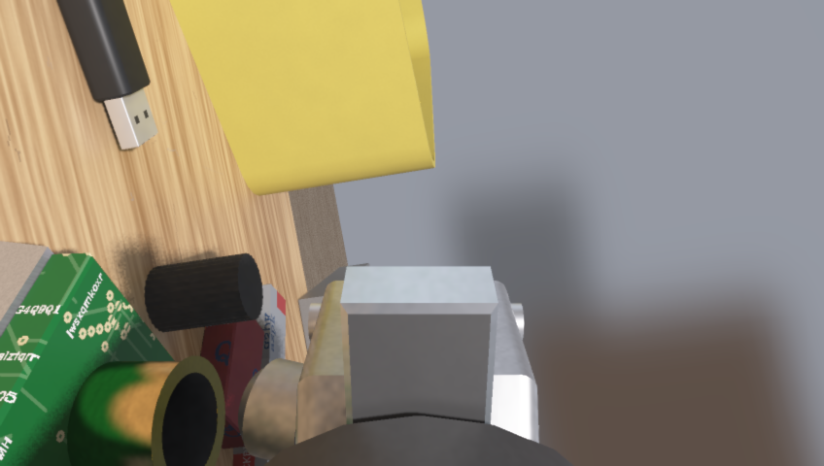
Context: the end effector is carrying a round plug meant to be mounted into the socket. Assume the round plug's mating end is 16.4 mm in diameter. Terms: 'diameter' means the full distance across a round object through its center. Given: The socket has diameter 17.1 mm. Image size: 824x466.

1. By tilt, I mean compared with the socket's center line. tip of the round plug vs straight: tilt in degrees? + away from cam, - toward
+2°
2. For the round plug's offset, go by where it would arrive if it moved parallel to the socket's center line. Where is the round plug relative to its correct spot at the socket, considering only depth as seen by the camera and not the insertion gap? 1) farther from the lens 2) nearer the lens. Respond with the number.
1
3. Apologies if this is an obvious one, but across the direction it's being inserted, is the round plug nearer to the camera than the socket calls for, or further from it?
further
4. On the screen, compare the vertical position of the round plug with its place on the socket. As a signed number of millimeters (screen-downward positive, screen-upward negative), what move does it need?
+4 mm
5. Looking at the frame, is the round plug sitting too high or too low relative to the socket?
Too high
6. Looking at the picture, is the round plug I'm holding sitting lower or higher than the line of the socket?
higher
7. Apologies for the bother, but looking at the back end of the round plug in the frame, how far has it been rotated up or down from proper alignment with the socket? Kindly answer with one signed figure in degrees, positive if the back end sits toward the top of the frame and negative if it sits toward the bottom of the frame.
-12°
